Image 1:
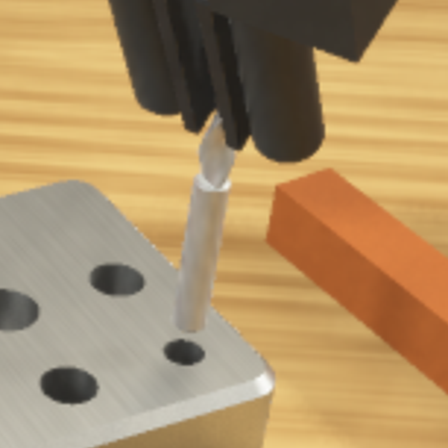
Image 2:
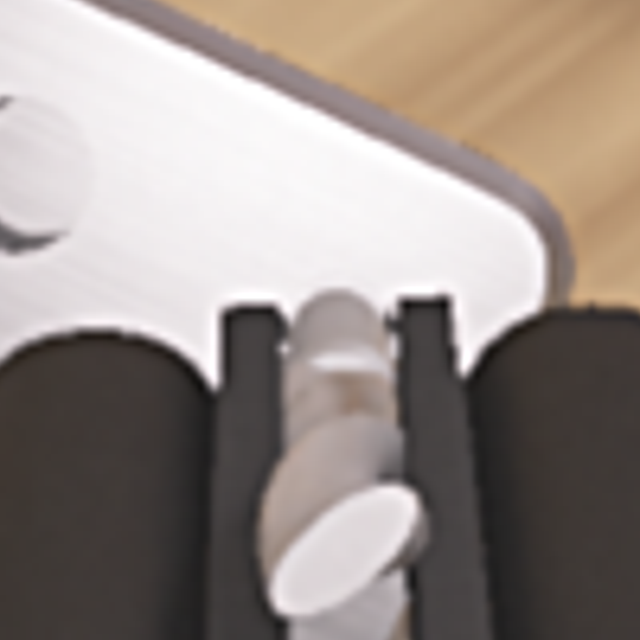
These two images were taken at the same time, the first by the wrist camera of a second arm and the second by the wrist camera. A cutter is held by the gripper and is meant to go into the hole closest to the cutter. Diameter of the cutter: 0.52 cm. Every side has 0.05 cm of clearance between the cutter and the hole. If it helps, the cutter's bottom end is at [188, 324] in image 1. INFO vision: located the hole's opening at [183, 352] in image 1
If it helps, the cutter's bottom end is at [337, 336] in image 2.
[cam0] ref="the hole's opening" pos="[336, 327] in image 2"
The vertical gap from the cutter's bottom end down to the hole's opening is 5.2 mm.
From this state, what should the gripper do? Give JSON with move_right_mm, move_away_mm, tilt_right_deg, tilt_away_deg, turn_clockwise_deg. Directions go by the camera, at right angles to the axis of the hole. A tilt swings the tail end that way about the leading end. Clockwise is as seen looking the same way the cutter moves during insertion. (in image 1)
{"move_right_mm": 0.0, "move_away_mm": -0.1, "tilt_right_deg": 0, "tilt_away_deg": 0, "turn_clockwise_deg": 0}
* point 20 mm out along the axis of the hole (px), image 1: [201, 242]
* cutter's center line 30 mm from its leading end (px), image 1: [217, 151]
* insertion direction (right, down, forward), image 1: [-0.02, 0.77, 0.64]
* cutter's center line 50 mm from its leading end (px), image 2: [342, 508]
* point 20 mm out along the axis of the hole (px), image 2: [338, 375]
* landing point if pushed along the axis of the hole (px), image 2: [336, 325]
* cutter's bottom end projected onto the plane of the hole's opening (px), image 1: [184, 351]
